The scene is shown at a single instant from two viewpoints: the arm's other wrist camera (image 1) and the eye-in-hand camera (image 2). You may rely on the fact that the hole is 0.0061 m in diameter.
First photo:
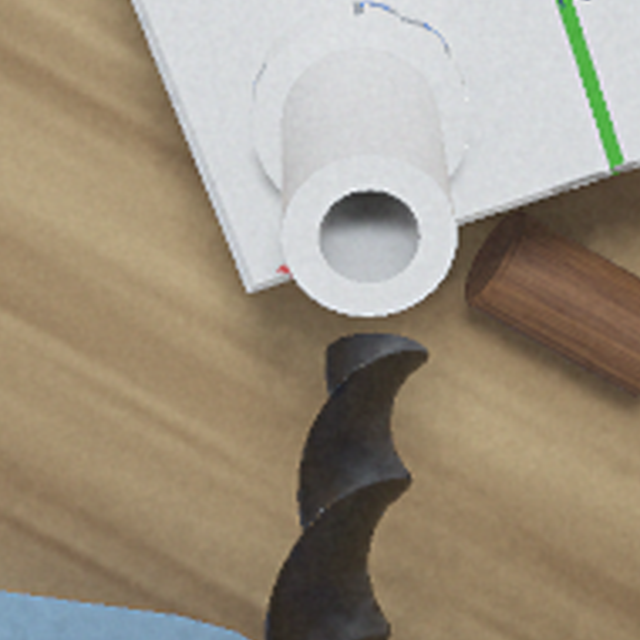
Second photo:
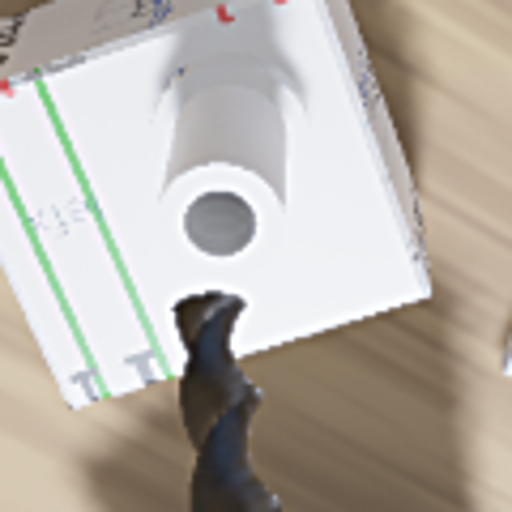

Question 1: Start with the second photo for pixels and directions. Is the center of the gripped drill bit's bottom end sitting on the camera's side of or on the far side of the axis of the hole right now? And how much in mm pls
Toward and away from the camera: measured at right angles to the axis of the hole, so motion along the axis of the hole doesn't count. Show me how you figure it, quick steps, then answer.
The second photo: leading end at (209, 306), hole at (220, 223)
The first photo: leading end at (377, 354), hole at (369, 236)
Let g be the gap along the axis, d the offset away from the second photo's camera, and s the offset to the right in the second photo
s ≈ 0.0 mm
In the second photo it looks 6.2 mm out along the axis: 0.4 g + 0.92 d = 6.2
In the first photo it looks 6.4 mm out along the axis: 0.4 g - 0.9 d - 0.2 s = 6.4
Solving: g = 15.8 mm, d = -0.1 mm
=> 0.1 mm to the camera's side
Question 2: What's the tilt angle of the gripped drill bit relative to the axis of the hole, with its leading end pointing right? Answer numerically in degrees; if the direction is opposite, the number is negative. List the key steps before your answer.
Leading end at (209, 306)
20 mm back along its center line: (226, 439)
If it were straight, that would be at (193, 440)
The difference has a component of 33.1 px right
At about 15.27 px/mm, that's 33.1 / 15.27 = 2.2 mm
Its rear end leans asin(2.2 / 20) = 6° that way, so its leading end points left
=> -6
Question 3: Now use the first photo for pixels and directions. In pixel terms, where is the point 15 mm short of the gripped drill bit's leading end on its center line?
(354, 485)
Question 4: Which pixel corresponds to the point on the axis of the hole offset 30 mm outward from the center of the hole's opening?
(387, 475)
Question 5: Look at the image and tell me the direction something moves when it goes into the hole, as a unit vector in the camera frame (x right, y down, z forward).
[-0.01, -0.43, 0.90]
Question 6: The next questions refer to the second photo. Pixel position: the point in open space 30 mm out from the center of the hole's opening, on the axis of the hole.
(198, 399)
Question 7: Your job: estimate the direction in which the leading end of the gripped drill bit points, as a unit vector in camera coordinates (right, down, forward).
[-0.12, -0.42, 0.90]
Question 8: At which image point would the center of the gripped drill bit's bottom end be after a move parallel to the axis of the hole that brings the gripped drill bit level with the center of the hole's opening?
(220, 221)
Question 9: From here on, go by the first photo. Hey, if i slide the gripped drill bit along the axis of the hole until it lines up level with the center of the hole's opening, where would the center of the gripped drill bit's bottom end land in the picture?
(369, 239)
